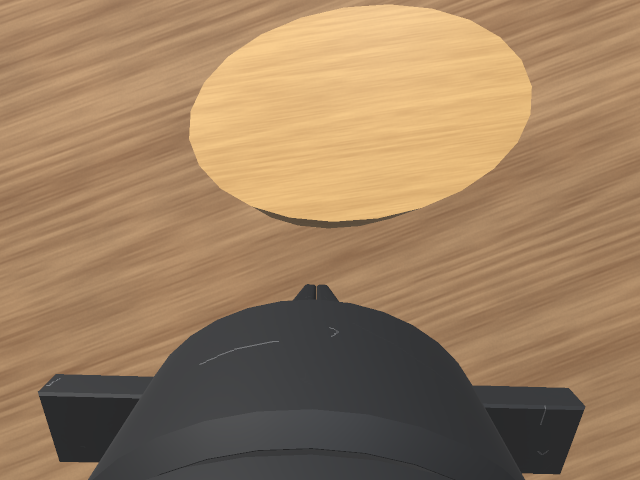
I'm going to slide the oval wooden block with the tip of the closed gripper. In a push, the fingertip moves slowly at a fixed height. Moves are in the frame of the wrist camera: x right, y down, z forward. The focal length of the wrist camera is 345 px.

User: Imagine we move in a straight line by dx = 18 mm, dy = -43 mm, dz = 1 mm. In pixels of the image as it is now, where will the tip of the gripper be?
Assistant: (364, 178)

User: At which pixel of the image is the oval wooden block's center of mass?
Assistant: (353, 135)

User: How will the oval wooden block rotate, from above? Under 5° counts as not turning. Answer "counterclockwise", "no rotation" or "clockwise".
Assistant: counterclockwise

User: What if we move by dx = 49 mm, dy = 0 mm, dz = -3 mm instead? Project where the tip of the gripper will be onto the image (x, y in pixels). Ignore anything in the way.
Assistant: (449, 293)

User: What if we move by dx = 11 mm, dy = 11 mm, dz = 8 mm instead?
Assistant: (343, 315)
